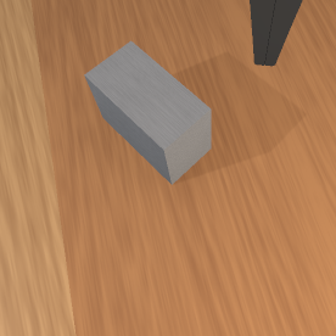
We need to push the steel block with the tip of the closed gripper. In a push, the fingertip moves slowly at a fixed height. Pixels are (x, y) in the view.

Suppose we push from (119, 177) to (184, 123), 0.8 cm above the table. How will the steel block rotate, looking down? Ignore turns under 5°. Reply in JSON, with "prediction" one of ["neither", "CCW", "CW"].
{"prediction": "CCW"}
